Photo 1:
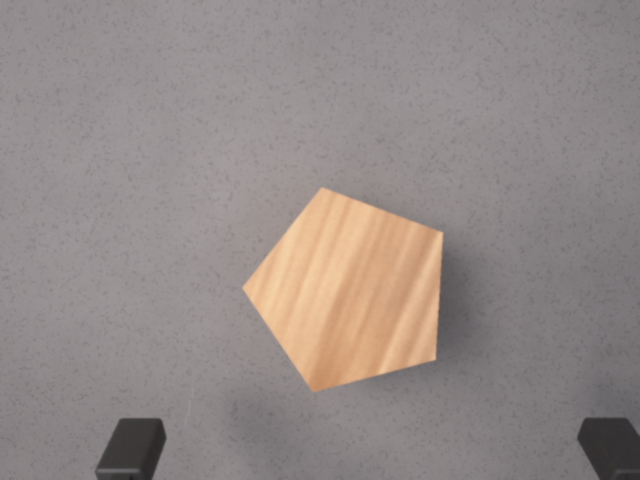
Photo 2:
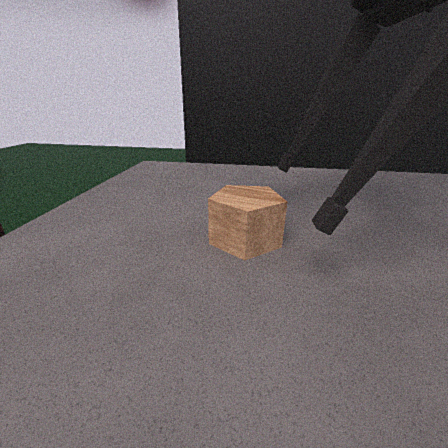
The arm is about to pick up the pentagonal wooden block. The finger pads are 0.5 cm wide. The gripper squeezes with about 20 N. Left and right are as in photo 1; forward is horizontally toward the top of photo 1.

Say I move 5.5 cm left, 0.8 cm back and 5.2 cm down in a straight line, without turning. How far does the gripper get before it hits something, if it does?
About 5.3 cm
